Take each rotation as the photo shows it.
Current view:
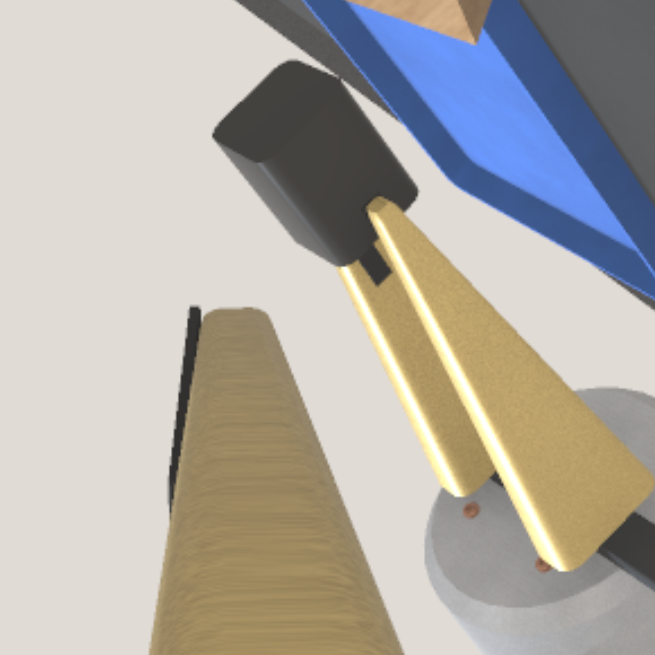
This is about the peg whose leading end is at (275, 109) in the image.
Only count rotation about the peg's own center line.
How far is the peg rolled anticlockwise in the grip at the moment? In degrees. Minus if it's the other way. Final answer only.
0
